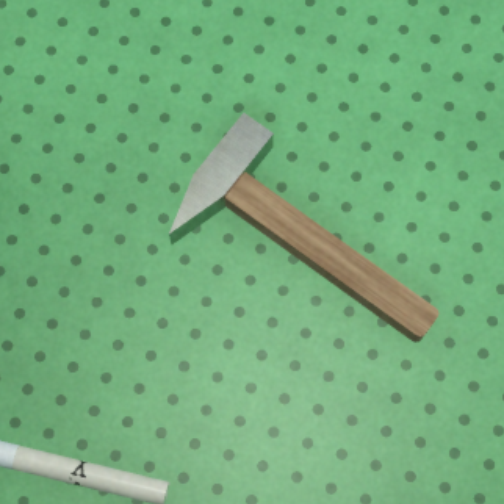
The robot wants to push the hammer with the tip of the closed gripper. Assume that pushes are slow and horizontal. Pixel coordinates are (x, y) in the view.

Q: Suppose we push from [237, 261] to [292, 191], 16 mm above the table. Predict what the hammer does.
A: It slides, and turns counterclockwise by about 35° (seen from above).
